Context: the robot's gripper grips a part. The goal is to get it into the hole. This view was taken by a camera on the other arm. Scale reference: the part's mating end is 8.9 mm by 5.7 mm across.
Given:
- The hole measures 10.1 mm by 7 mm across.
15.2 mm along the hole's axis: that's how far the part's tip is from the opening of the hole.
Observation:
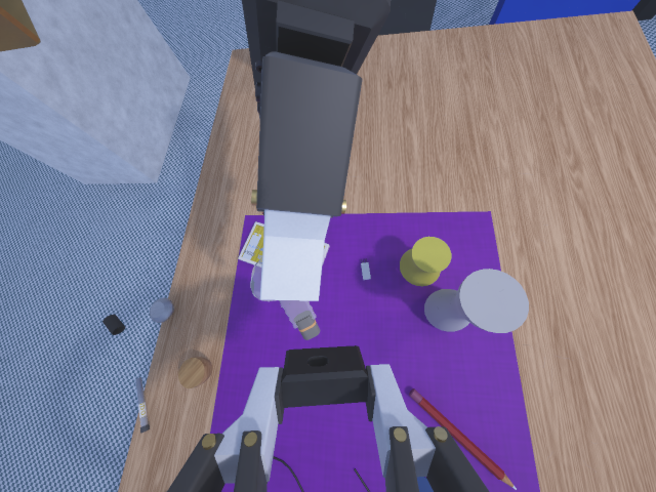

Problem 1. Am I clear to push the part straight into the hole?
Not yet. Tilt the part's rear end 21.3° right and 8.6° to the far side, pivoting on its tip. Turn it 8.9° clockwise, as seen from its rear end. Move the part 2 mm right. Then push it straight in.
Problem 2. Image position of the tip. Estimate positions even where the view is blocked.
[312, 334]
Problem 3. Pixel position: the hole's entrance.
[318, 361]
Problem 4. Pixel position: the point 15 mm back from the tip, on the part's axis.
[299, 310]
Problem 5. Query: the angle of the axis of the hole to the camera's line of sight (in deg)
52.0°
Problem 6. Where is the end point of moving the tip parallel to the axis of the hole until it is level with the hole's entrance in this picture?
[313, 361]
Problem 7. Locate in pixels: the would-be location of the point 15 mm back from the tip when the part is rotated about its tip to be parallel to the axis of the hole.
[310, 305]
